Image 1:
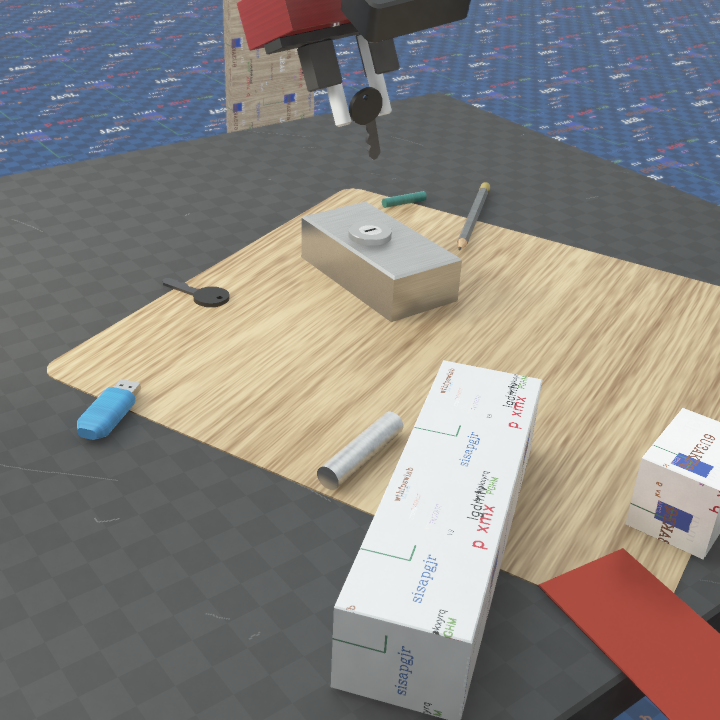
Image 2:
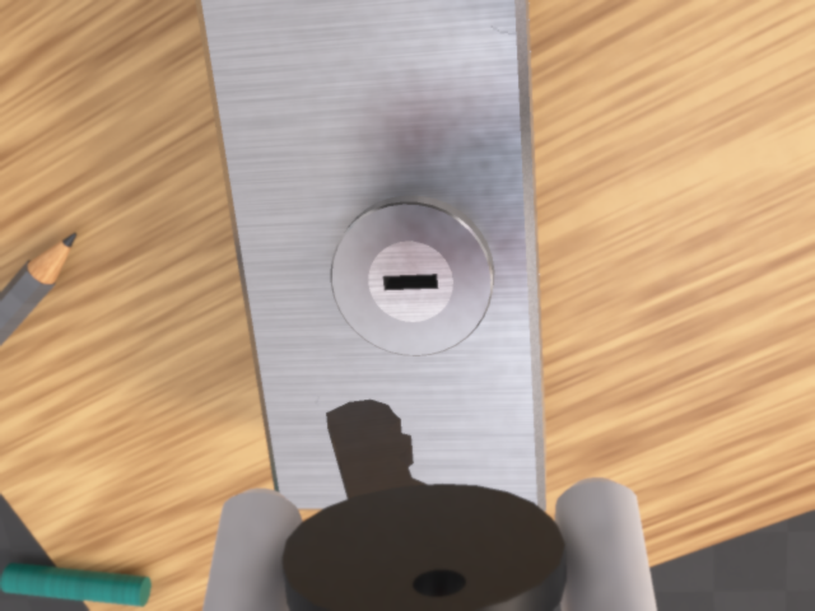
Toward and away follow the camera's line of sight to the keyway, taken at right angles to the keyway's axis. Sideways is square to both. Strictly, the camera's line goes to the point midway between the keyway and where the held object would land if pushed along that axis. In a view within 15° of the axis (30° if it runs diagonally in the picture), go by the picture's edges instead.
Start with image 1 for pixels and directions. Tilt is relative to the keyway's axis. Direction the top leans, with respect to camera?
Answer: Toward the camera.
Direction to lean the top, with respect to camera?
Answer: Away from the camera.
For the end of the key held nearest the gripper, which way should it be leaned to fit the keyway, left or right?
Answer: right
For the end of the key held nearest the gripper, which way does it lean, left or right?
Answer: left
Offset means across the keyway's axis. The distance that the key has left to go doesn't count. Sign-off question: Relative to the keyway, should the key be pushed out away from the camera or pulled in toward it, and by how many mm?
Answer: Out away from the camera, 1.6 mm
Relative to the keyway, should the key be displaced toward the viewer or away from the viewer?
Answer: Away from the viewer
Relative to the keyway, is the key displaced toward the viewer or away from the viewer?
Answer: Toward the viewer
